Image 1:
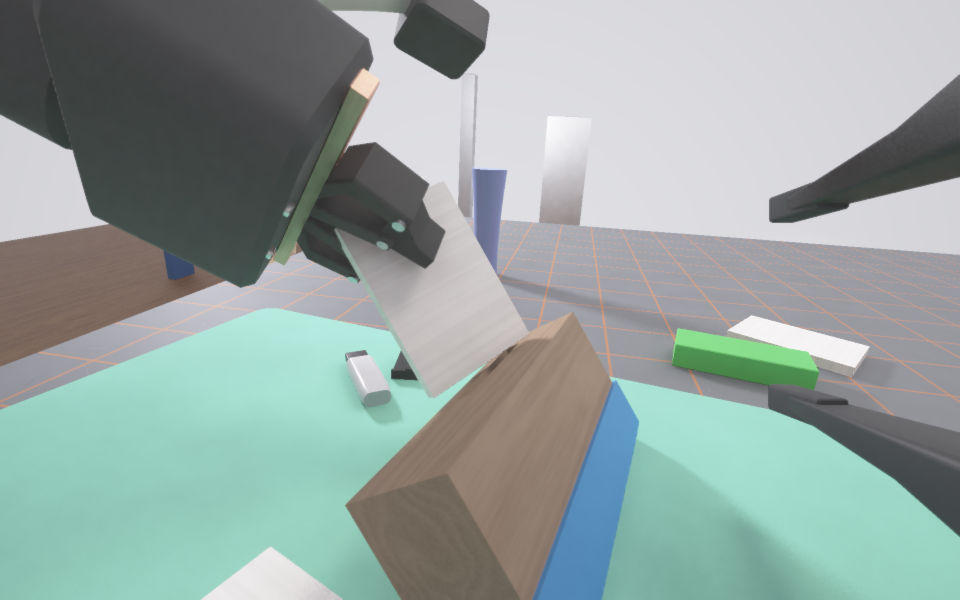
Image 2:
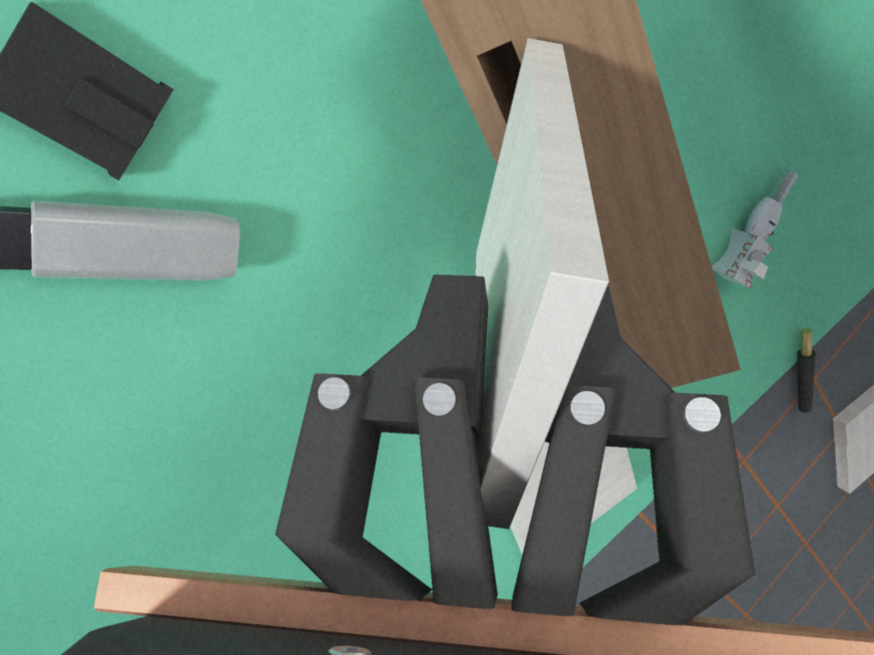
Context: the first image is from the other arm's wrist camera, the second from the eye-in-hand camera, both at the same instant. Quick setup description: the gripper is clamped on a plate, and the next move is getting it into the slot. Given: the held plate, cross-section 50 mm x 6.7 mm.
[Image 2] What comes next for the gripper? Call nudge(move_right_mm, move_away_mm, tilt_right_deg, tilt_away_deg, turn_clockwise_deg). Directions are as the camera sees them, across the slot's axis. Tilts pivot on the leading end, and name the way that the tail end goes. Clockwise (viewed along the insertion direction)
nudge(5.1, 1.4, 0, 0, -35)

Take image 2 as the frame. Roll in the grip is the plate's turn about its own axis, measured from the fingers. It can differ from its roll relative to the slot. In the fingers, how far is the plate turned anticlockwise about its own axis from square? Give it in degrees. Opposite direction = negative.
-12
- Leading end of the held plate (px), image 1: x=481, y=364
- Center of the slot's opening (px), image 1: x=490, y=369
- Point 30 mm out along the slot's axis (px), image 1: x=453, y=303
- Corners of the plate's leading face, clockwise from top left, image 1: x=428, y=398, x=522, y=335, x=529, y=333, x=434, y=398
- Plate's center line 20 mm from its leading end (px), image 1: x=457, y=322
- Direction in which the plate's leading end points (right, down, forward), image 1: [0.49, 0.87, 0.05]
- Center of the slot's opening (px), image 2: x=539, y=156
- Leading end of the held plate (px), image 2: x=514, y=158
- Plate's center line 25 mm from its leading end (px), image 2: x=517, y=223
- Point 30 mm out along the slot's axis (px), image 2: x=546, y=234
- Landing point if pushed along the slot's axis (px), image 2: x=514, y=153
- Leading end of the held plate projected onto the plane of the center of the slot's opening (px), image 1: x=484, y=369

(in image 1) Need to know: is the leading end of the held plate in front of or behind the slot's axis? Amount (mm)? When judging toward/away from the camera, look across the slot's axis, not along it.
Behind, 4.8 mm

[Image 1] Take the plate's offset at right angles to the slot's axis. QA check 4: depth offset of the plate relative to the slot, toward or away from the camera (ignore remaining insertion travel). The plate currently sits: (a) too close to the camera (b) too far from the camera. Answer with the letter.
b
